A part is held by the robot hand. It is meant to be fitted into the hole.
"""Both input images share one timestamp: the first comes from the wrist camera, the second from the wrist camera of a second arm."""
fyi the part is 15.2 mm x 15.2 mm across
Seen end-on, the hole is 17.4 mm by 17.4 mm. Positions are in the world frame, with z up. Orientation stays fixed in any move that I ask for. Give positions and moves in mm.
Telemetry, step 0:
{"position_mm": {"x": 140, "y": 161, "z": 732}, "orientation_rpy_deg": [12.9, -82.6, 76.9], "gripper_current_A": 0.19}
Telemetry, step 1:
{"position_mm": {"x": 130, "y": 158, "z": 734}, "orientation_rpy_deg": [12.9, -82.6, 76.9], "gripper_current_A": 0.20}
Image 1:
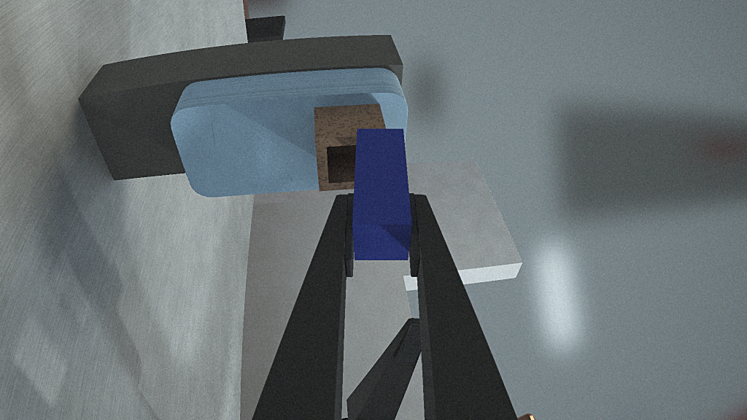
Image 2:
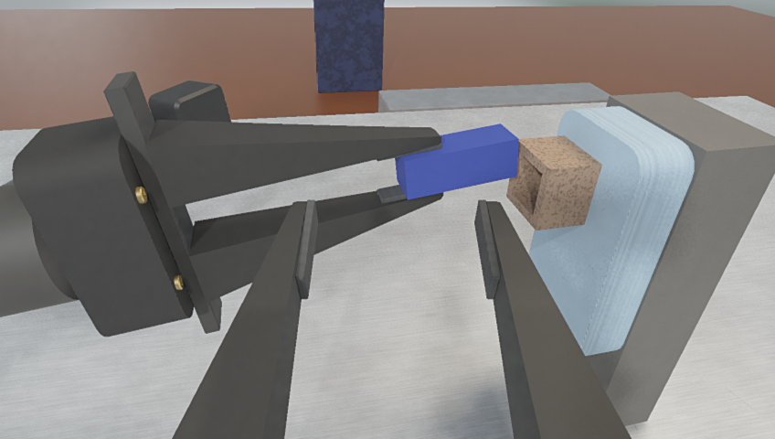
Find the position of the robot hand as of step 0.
{"x": 140, "y": 161, "z": 732}
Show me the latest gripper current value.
0.20 A
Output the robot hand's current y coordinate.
158
